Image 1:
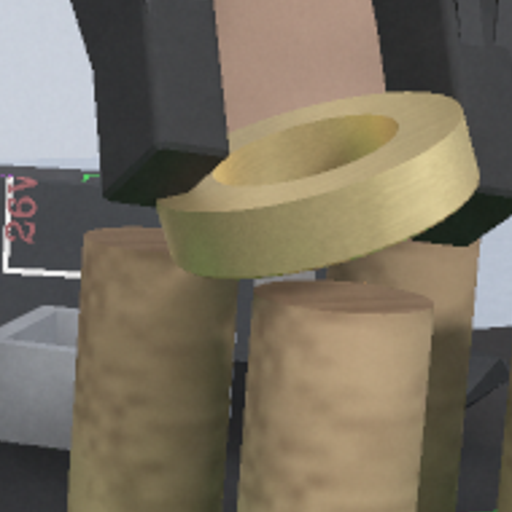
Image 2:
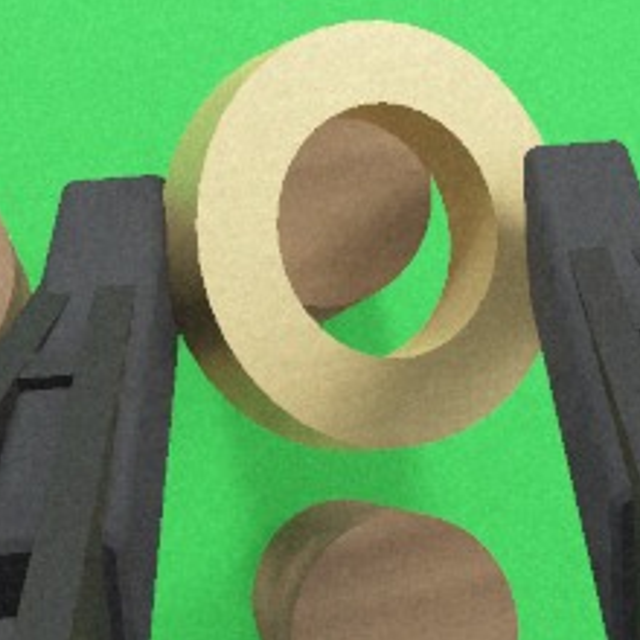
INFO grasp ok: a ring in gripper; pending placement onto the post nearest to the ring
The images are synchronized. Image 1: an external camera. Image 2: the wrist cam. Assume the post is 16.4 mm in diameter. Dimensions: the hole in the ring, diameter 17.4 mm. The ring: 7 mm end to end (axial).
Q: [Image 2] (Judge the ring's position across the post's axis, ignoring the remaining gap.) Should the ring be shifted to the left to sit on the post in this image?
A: Yes
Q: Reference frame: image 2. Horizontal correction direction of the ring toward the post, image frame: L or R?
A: L
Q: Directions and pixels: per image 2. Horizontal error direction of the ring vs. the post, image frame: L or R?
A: R
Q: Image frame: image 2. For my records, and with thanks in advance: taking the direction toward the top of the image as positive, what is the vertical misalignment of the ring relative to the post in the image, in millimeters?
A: -3.9 mm
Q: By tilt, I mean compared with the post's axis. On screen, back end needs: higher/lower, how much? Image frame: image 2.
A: Lower, 2°
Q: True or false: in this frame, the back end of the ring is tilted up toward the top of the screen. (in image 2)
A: True
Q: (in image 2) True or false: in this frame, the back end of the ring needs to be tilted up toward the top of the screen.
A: False
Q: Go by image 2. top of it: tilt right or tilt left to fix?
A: left
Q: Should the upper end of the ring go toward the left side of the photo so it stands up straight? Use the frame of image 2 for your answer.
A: Yes
